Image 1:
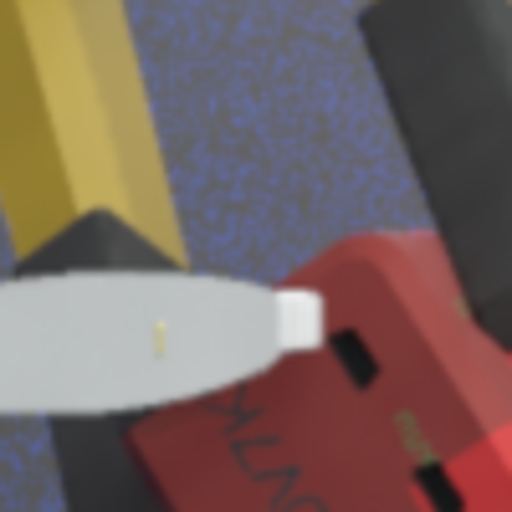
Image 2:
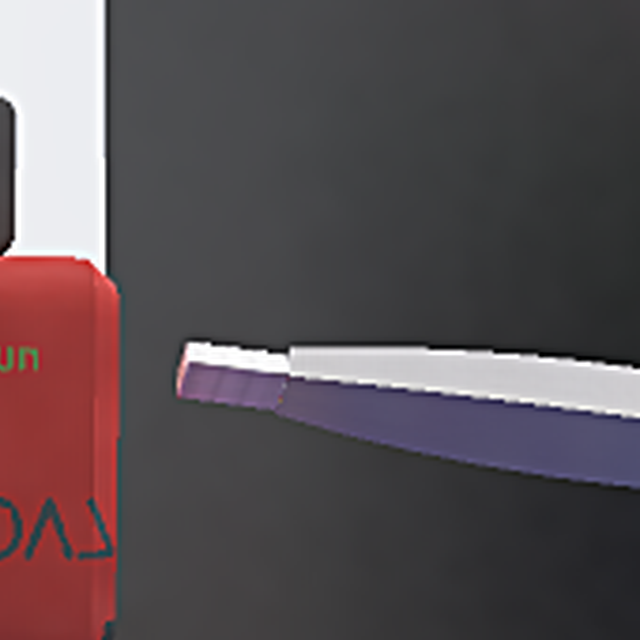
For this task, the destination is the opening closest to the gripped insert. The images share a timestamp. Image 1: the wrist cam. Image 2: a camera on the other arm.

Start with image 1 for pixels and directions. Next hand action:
Swing the gripped insert's rear end 8° nearer to the camera, pivoting on its tip. Turn it 34° anticlockwise, as seen from its rear end. Shift the gripped insert 3 mm toward the bottom of the picture and 2 mm nearer to the camera. Then push it straight in.
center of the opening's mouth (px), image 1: (354, 357)
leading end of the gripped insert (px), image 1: (308, 321)
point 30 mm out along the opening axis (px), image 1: (207, 377)
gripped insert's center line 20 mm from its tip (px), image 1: (171, 334)
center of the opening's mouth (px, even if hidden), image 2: (102, 366)
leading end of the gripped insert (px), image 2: (182, 368)
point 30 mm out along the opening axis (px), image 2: (529, 370)
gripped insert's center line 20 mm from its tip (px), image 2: (477, 407)
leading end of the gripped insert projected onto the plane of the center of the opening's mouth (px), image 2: (110, 367)
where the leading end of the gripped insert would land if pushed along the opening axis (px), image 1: (330, 319)
